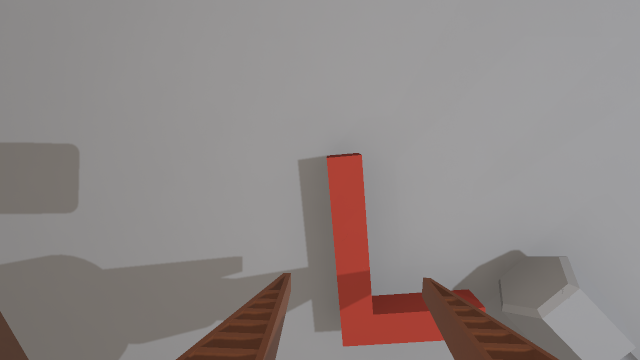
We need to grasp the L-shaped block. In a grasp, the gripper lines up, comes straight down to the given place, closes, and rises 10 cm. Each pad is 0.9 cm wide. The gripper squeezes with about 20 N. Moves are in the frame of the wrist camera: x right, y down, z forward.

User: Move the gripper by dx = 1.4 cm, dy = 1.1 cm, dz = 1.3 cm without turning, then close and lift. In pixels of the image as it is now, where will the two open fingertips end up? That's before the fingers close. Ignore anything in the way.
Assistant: (319, 295) and (441, 300)

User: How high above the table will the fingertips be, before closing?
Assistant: 2.8 cm

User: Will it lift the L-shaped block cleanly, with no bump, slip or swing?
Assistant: No
